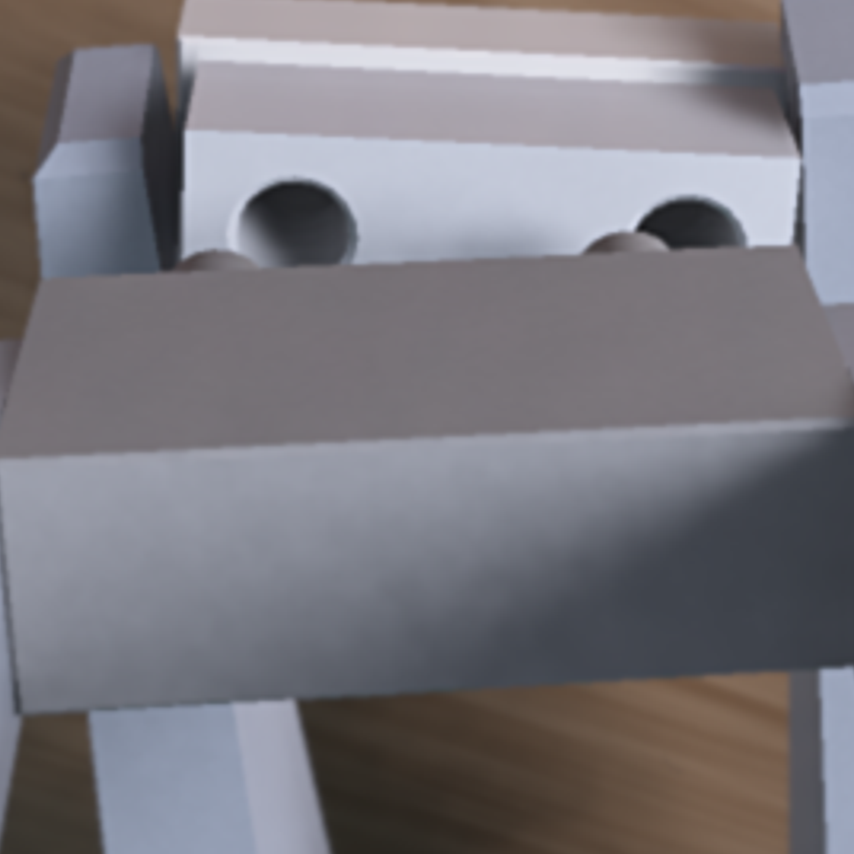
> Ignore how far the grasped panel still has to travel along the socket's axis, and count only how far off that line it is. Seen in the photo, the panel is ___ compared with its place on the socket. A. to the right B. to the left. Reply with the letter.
B
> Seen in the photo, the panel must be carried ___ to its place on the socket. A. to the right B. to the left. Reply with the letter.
A
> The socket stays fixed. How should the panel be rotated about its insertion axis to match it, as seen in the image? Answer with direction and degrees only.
clockwise 5 degrees
